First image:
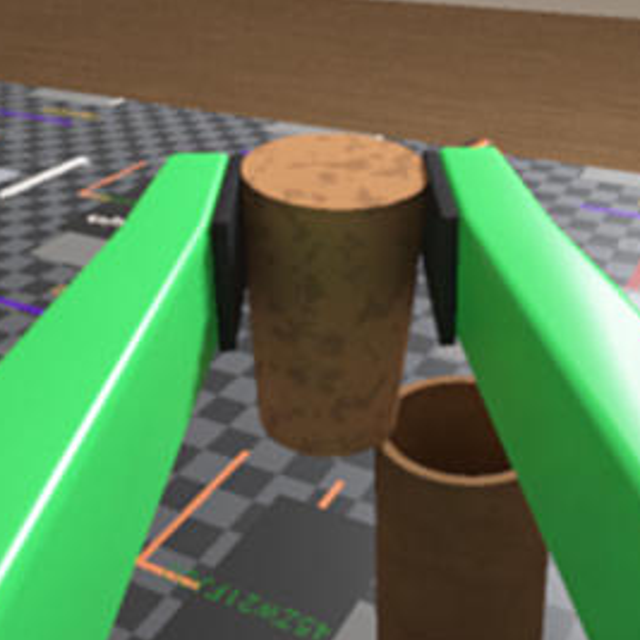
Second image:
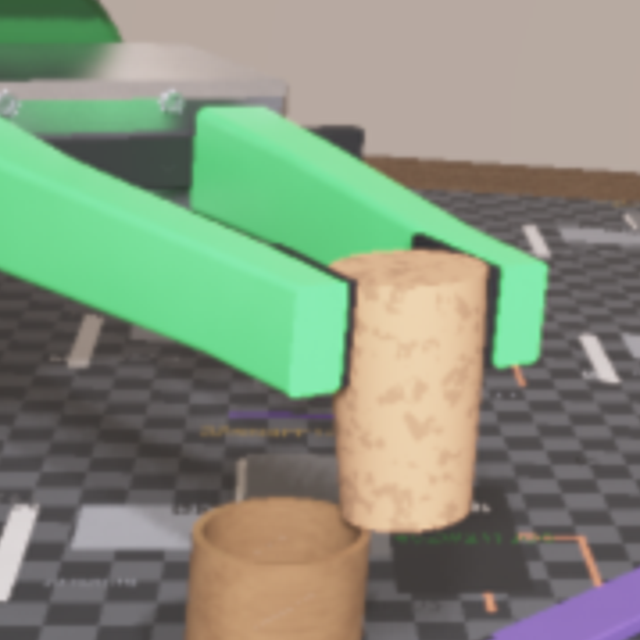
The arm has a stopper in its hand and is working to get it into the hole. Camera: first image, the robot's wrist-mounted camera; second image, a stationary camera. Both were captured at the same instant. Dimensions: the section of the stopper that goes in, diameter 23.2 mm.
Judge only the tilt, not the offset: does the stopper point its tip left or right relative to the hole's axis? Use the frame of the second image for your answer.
right
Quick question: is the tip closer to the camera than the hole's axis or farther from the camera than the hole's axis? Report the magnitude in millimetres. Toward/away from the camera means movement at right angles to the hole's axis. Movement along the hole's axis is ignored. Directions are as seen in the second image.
farther, 8.0 mm
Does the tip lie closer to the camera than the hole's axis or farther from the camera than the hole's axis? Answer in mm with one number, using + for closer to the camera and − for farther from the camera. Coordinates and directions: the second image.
-8.0
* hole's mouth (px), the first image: [464, 425]
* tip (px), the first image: [327, 411]
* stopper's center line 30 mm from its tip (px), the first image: [333, 231]
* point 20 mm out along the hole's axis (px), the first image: [468, 303]
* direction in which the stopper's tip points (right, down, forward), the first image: [-0.04, 0.91, 0.41]
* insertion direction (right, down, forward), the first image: [0.02, 0.93, 0.36]
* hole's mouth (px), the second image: [282, 530]
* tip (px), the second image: [406, 507]
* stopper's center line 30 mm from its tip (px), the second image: [407, 326]
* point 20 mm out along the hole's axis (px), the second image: [292, 405]
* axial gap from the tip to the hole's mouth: 1.0 mm
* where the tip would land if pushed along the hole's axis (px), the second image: [405, 513]
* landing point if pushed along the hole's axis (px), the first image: [327, 417]
